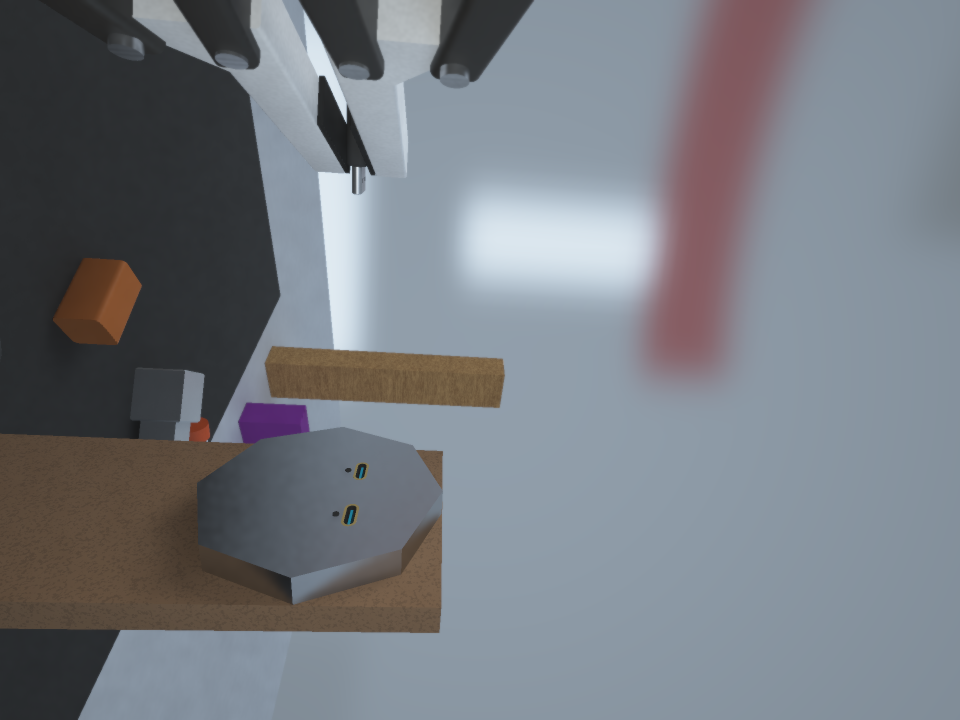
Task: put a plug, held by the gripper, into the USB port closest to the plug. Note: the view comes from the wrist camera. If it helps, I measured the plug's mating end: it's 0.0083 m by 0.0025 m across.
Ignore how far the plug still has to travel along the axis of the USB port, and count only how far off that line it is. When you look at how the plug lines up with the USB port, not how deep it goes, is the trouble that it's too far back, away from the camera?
No
